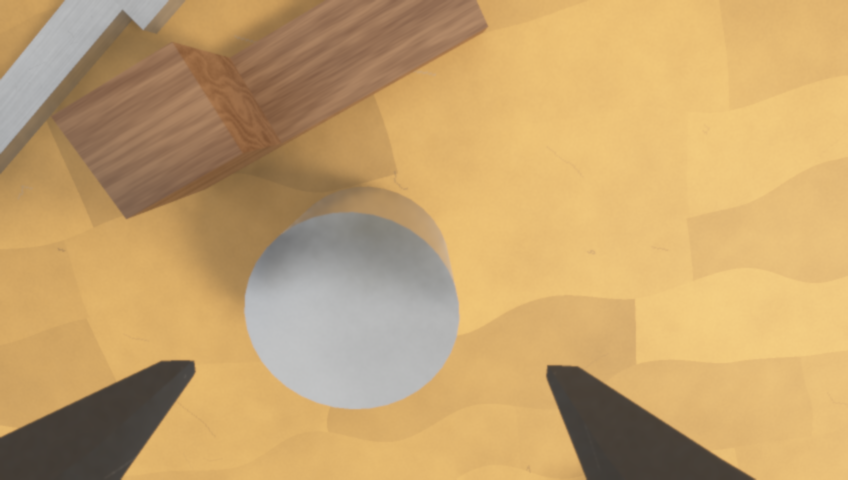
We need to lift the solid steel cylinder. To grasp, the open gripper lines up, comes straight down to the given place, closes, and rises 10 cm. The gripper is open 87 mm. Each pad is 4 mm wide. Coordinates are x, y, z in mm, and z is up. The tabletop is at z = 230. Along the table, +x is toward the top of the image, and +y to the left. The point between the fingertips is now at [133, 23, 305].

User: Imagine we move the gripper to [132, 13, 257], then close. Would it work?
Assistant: No

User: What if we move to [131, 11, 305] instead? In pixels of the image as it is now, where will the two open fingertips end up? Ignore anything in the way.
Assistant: [243, 370] and [592, 375]

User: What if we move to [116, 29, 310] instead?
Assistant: [169, 439] and [521, 443]
